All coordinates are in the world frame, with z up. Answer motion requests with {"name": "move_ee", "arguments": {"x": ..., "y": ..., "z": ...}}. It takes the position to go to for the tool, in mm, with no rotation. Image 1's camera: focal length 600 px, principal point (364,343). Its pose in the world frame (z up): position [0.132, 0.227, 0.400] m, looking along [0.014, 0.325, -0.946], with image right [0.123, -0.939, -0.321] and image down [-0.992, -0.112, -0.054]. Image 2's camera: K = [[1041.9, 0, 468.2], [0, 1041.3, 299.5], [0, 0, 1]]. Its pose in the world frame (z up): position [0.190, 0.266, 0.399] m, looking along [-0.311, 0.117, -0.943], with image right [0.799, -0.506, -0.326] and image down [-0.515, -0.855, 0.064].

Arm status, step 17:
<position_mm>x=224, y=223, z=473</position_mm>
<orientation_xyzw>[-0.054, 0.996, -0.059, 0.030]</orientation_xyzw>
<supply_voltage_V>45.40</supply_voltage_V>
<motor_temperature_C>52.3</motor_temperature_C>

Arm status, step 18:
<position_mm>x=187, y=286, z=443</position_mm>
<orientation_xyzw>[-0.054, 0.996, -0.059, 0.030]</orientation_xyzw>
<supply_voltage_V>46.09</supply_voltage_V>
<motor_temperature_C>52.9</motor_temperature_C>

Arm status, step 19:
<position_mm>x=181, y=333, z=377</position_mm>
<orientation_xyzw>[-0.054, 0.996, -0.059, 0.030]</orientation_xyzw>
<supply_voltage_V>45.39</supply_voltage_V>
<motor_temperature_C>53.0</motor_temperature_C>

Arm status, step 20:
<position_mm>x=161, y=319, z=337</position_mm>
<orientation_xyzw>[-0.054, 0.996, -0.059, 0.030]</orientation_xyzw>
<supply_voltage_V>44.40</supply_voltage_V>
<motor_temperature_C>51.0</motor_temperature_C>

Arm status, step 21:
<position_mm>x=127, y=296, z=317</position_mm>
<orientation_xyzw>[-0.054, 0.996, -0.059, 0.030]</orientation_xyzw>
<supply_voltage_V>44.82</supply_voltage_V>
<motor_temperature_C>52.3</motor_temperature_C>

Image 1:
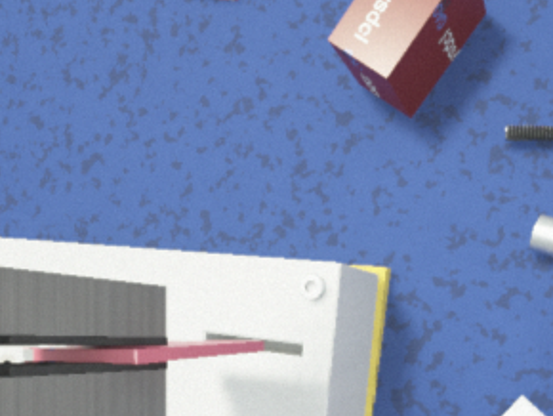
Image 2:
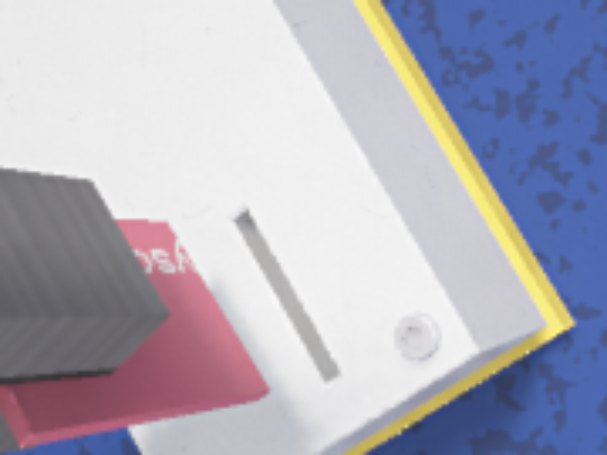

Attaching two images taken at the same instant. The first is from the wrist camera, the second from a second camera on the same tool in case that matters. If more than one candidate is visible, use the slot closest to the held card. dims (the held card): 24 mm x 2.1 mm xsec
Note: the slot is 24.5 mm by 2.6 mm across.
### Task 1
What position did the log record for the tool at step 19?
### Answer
x=181, y=333, z=377
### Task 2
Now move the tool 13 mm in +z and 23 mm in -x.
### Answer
{"name": "move_ee", "arguments": {"x": 104, "y": 296, "z": 330}}
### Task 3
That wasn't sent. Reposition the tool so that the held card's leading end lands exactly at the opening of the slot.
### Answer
{"name": "move_ee", "arguments": {"x": 128, "y": 296, "z": 303}}
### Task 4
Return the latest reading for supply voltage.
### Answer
44.82 V
